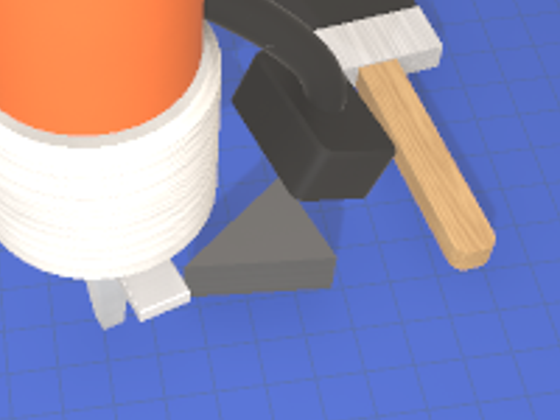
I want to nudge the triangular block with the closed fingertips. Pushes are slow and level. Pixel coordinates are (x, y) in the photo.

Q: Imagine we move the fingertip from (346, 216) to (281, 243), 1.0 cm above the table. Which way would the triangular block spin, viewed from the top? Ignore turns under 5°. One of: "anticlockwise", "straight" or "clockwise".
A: straight
